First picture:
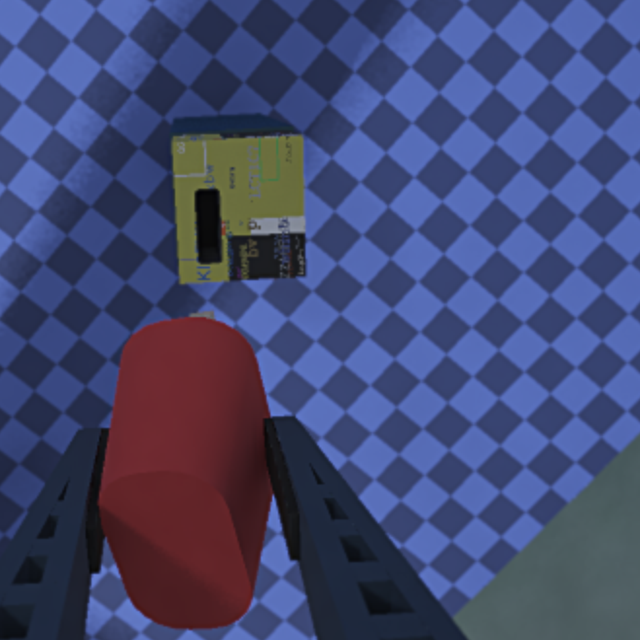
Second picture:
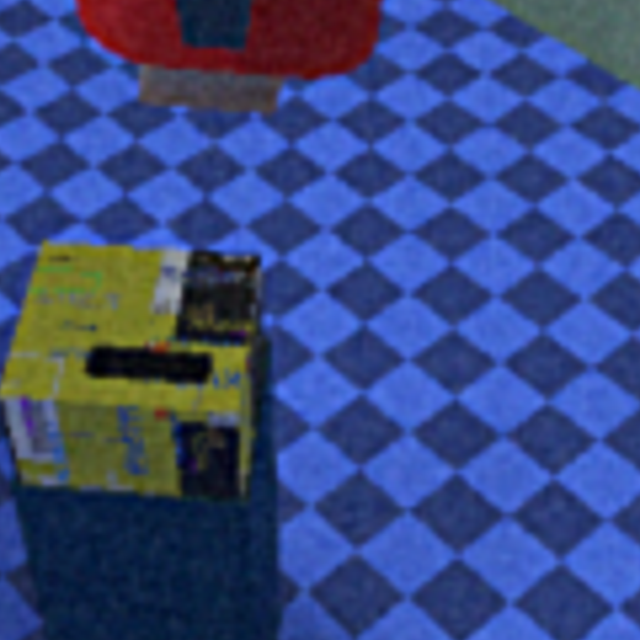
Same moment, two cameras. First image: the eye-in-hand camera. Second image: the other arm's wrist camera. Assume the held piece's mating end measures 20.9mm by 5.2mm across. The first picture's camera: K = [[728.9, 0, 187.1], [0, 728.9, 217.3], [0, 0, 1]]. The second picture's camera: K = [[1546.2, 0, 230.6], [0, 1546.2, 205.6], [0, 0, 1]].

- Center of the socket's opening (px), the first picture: [208, 226]
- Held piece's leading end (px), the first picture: [212, 350]
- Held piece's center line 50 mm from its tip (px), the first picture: [180, 529]
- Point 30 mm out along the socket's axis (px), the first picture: [212, 248]
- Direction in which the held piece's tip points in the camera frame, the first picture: [0.13, -0.40, 0.91]
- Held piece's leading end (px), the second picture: [206, 96]
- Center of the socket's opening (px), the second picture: [148, 364]
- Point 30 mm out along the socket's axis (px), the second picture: [135, 251]
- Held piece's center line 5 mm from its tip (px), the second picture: [211, 75]
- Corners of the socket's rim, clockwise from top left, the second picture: [91, 345], [213, 353], [208, 384], [84, 375]
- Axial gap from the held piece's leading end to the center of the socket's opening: 67.1 mm
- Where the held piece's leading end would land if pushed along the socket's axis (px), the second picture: [225, 379]
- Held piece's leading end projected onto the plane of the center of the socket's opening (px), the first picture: [204, 272]

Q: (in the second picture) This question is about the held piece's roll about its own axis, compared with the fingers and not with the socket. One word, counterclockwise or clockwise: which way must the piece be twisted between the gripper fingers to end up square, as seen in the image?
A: clockwise

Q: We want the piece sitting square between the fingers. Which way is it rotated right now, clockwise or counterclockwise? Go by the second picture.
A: Right now it's rotated counterclockwise, by 11°.

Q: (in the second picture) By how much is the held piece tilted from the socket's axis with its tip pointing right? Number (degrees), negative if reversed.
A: -11

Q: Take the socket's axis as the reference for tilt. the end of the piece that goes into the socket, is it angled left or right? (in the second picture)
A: left

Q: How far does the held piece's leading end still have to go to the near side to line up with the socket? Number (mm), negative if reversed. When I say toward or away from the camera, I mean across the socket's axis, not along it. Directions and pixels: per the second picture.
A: -5.2

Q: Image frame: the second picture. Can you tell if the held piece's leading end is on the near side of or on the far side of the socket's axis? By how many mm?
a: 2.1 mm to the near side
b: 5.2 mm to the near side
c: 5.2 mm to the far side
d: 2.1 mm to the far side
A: b

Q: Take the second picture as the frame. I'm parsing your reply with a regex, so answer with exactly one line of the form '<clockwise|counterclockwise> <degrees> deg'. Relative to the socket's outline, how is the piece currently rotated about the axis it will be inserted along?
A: counterclockwise 10 deg

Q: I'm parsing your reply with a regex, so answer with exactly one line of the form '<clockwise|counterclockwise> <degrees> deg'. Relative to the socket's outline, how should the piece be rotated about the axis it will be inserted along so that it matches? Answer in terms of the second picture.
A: clockwise 10 deg

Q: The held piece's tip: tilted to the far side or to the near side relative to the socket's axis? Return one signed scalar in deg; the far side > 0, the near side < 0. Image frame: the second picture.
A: +11
